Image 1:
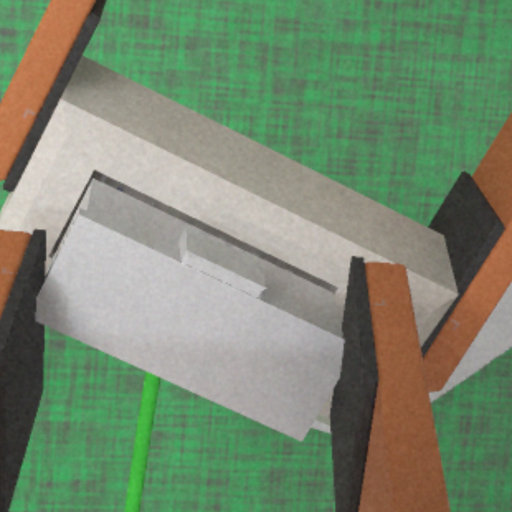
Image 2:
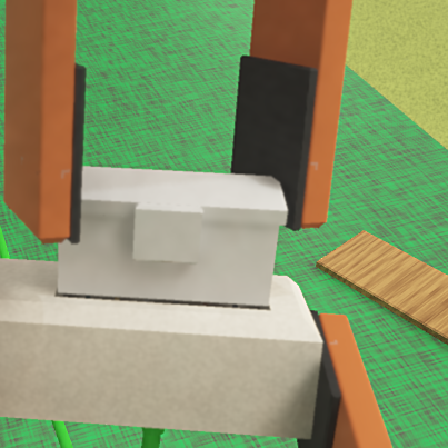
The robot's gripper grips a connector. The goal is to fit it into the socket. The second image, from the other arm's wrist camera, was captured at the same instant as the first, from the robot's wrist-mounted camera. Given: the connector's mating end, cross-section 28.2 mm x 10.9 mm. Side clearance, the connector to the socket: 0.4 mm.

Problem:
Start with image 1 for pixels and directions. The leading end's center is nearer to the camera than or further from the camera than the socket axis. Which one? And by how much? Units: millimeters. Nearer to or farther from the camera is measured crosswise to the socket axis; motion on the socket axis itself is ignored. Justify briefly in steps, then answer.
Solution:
Image 1: leading end at (191, 278), socket at (193, 272)
Image 2: leading end at (163, 281), socket at (162, 289)
Let g be the gap along the axis, d the offset away from image 1's camera, and s the offset to the right in image 1
s ≈ -0.2 mm
In image 1 it looks 0.7 mm out along the axis: 0.49 g + 0.87 d = 0.7
In image 2 it looks 1.1 mm out along the axis: 0.94 g + 0.31 d - 0.12 s = 1.1
Solving: g = 1.1 mm, d = 0.2 mm
Answer: further, 0.2 mm

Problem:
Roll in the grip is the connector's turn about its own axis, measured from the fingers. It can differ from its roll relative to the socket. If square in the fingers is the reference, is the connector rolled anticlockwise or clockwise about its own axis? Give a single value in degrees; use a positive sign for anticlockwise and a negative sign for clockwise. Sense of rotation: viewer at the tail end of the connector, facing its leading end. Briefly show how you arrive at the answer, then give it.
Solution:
Across its leading end, its midline runs from (70, 222) to (307, 333)
Square in the fingers, that would run from (57, 270) to (323, 287)
So it's rolled about 23° clockwise
Answer: -23

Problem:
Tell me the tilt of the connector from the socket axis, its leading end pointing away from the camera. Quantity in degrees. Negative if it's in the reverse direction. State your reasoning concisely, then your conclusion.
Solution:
Leading end at (191, 278)
10 mm back along its center line: (193, 314)
If it were straight, that would be at (185, 328)
The difference has a component of 14.0 px nearer to the camera
At about 8.67 px/mm, that's 14.0 / 8.67 = 1.6 mm
Its tail end leans asin(1.6 / 10) = 9° that way, so its leading end points further from the camera
Answer: 9

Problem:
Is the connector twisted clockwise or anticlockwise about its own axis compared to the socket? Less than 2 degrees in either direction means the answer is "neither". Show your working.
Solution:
Across its leading end, its midline runs from (70, 222) to (307, 333)
Matched to the socket, that would run from (70, 221) to (307, 334)
So it's rolled about 0°
Answer: neither

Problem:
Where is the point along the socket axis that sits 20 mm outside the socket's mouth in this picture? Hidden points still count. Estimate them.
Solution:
(180, 376)

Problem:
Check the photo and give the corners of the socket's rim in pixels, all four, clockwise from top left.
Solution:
(94, 169), (338, 287), (286, 368), (48, 256)

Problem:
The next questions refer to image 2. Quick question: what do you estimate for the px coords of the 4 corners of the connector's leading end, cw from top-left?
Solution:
(66, 257), (261, 269), (268, 307), (57, 294)

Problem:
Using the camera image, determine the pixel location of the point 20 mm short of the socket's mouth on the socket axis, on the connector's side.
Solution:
(171, 147)

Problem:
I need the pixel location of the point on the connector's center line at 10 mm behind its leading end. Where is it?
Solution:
(167, 216)

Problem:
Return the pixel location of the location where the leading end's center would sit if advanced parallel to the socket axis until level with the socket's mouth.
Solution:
(162, 288)

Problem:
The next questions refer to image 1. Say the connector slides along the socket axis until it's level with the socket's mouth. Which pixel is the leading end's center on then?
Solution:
(191, 274)
